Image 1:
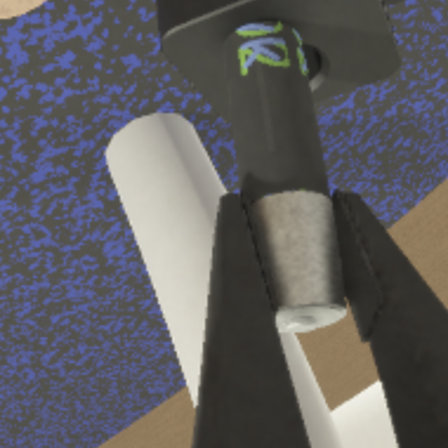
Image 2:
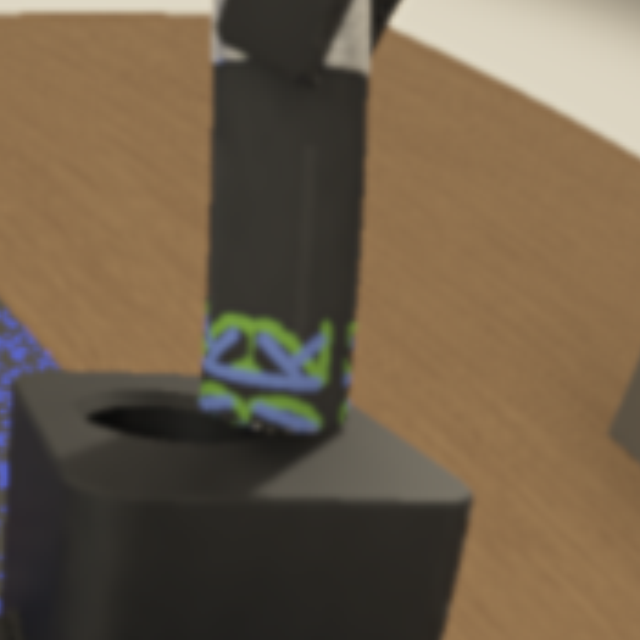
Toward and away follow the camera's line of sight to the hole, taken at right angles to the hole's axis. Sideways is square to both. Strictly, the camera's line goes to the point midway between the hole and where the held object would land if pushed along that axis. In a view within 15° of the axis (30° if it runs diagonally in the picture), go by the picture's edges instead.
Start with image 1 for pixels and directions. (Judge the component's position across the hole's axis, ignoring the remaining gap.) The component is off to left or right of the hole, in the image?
Left
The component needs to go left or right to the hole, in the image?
Right
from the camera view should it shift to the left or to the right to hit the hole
to the right
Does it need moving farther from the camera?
Yes.
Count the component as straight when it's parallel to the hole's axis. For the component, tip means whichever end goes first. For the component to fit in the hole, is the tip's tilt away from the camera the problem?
No
